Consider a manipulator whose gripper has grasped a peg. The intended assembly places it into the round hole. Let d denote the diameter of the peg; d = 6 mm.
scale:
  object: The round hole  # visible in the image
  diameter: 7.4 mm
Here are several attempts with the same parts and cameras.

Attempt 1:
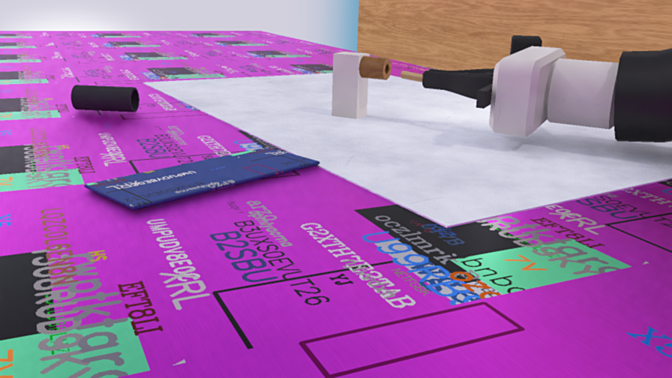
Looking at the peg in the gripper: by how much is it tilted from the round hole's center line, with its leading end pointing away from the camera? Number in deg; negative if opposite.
2
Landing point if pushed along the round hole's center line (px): (388, 73)
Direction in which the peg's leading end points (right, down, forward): [-0.85, -0.26, 0.45]
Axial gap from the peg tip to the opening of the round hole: 11.2 mm

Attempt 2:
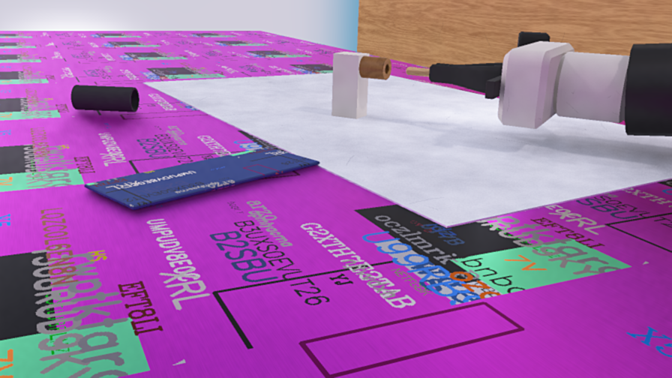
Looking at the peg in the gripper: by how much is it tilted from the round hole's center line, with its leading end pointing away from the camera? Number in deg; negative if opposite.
0
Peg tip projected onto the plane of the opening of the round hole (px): (387, 68)
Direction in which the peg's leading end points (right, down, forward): [-0.88, -0.17, 0.44]
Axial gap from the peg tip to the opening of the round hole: 16.9 mm

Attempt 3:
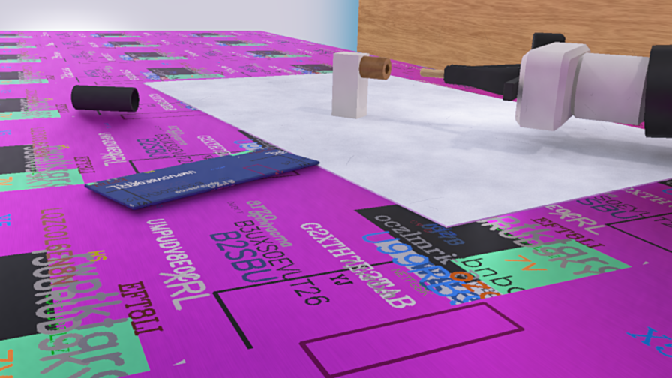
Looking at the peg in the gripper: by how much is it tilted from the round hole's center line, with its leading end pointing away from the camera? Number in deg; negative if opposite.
0
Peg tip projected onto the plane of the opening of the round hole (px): (387, 69)
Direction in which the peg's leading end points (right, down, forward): [-0.88, -0.17, 0.44]
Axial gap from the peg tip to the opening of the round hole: 28.5 mm

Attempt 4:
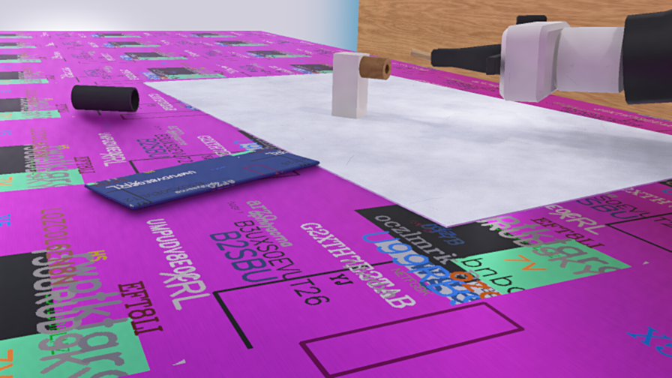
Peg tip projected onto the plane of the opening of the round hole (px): (398, 51)
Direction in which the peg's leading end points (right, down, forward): [-0.81, -0.33, 0.47]
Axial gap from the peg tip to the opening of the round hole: 11.5 mm

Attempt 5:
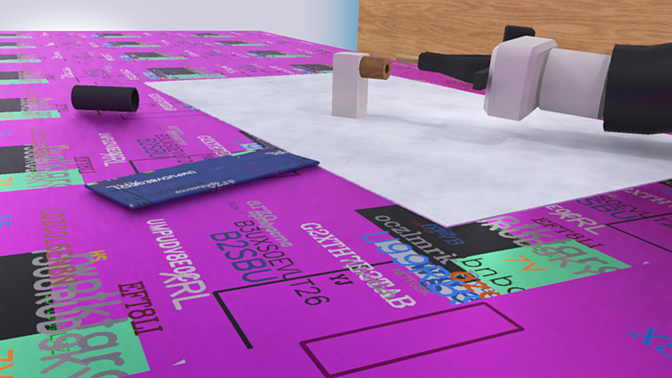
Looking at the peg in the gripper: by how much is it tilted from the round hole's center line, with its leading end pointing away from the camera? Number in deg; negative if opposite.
-2
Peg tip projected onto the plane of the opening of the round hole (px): (393, 57)
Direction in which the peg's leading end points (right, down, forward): [-0.89, -0.22, 0.39]
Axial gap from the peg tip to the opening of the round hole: 3.0 mm

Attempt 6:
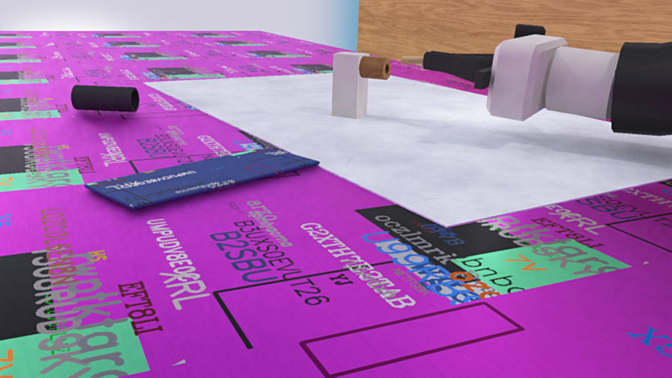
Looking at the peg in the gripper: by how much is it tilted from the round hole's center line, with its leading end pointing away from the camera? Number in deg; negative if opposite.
-1
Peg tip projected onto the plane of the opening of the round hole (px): (389, 59)
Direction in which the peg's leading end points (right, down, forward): [-0.89, -0.11, 0.44]
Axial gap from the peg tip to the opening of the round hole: 10.1 mm

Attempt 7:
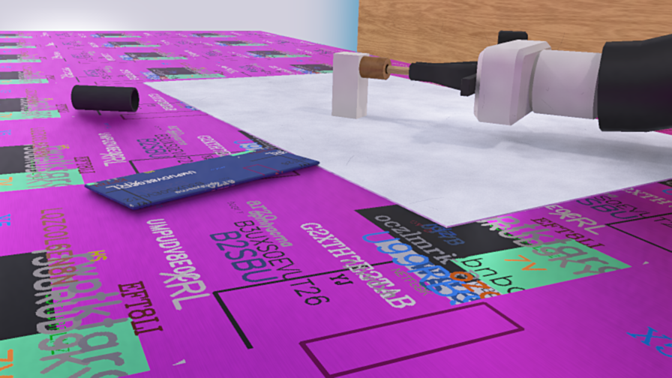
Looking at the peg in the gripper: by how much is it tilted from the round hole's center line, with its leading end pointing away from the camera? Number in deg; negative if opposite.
0
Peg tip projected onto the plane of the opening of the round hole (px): (387, 69)
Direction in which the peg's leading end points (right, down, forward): [-0.88, -0.18, 0.44]
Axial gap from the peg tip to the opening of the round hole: 0.2 mm
